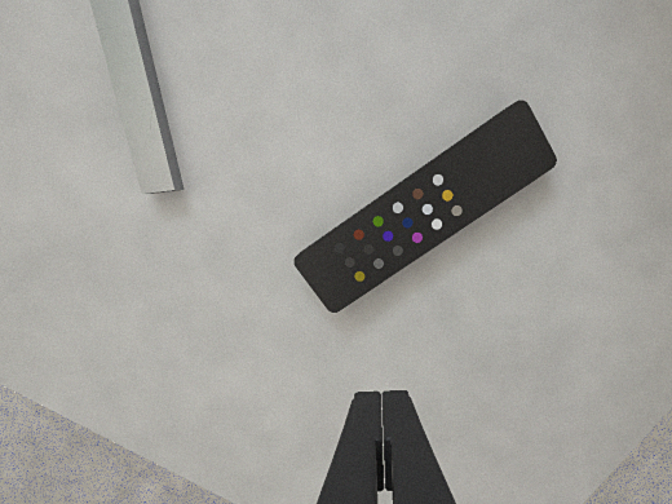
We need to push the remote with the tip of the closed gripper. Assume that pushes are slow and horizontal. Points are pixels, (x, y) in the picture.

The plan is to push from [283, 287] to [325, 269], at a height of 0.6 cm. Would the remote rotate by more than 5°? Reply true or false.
false
